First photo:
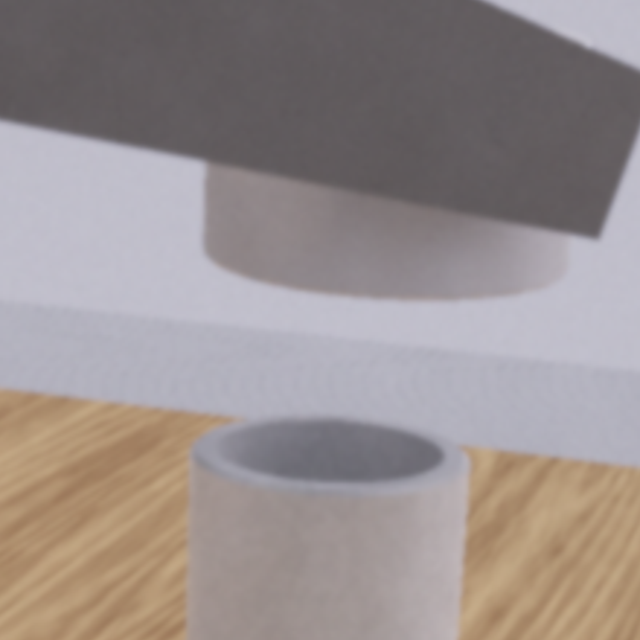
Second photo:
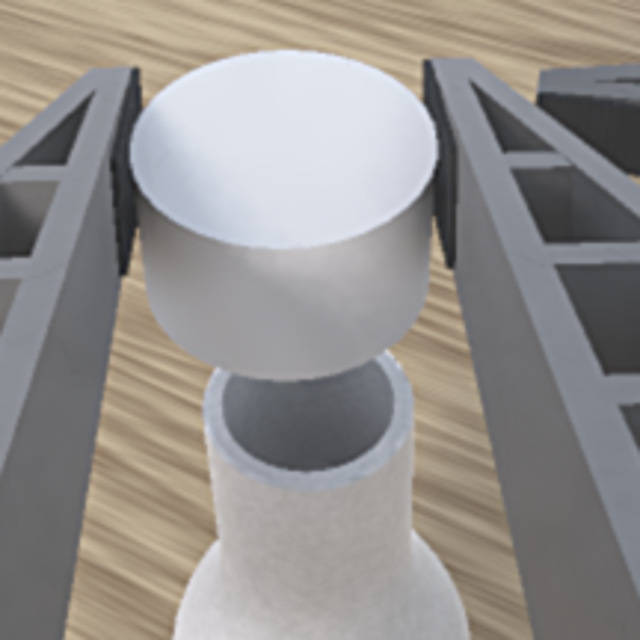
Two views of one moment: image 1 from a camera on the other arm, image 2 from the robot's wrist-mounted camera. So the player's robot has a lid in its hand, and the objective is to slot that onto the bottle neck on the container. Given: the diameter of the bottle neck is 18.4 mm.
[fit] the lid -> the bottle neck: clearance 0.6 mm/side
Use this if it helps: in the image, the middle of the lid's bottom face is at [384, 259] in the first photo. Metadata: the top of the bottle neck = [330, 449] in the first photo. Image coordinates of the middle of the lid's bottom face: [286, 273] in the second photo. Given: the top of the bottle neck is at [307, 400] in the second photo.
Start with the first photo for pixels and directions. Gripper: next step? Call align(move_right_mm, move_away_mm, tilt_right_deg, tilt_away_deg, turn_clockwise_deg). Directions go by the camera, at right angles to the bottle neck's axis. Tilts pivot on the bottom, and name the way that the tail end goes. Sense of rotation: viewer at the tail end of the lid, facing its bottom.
align(-2.9, -2.0, 0, 1, 0)
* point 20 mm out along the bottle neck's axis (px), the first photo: [344, 140]
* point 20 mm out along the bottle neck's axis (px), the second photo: [298, 234]
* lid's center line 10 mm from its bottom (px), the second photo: [284, 184]
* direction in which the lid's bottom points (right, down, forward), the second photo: [0.04, 0.77, 0.63]
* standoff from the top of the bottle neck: 12.3 mm
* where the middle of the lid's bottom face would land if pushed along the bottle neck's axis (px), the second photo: [293, 371]
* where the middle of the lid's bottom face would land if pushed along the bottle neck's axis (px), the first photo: [374, 443]
